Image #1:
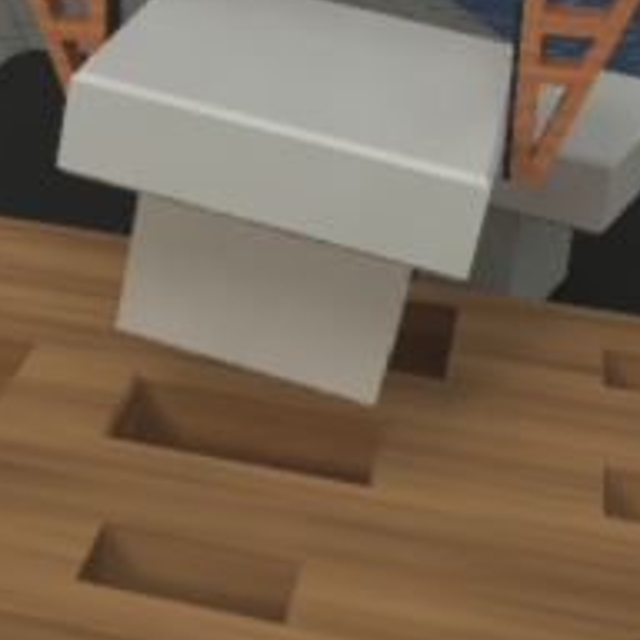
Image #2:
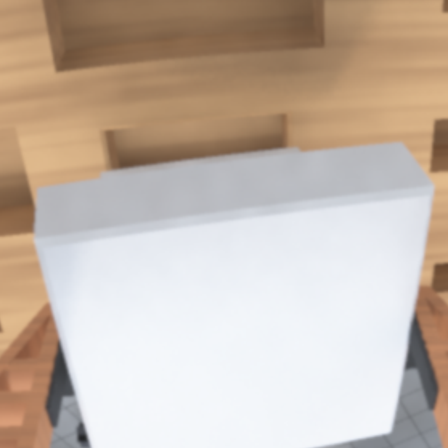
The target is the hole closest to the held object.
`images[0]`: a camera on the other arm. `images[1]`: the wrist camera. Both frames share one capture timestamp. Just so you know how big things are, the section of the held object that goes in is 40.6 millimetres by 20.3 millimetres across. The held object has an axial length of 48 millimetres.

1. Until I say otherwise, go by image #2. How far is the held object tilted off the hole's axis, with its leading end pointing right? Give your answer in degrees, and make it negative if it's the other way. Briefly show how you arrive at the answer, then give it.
Leading end at [202, 197]
30 mm back along its center line: [227, 287]
If it were straight, that would be at [207, 285]
The difference has a component of 20.3 px right
At about 5.61 px/mm, that's 20.3 / 5.61 = 3.6 mm
Its rear end leans asin(3.6 / 30) = 7° that way, so its leading end points left
Final answer: -7
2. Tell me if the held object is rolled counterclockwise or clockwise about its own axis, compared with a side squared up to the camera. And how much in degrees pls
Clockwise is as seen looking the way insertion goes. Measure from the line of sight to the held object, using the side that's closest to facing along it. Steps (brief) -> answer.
Across its leading end, its midline runs from [112, 209] to [290, 185]
Square to the camera, that would run from [115, 222] to [289, 173]
So it's rolled about 10° clockwise
Final answer: clockwise, 10°
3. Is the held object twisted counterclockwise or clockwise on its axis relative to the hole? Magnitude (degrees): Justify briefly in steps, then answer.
Across its leading end, its midline runs from [112, 209] to [290, 185]
Matched to the hole, that would run from [112, 211] to [290, 183]
So it's rolled about 2° clockwise
Final answer: clockwise, 2°
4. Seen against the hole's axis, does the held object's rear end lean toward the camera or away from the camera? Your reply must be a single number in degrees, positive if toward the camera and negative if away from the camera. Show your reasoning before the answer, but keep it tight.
If it were straight, the held object would be seen about 32° from end-on
It's seen about 34° from end-on
Its rear end leans 34 - 32 = 2° away from the camera, so its leading end points toward the camera
Final answer: -2
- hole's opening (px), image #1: [248, 425]
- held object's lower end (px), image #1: [256, 341]
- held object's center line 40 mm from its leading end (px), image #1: [305, 109]
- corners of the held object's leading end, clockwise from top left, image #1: [156, 283], [384, 349], [366, 405], [124, 332]
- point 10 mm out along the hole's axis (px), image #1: [252, 369]
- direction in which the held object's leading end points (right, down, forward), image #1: [-0.14, 0.92, 0.37]
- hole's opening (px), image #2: [199, 163]
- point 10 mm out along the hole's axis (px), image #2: [200, 185]
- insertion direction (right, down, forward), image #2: [-0.07, -0.64, 0.77]
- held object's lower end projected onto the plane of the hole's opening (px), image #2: [200, 163]
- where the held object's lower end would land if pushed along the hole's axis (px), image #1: [249, 425]
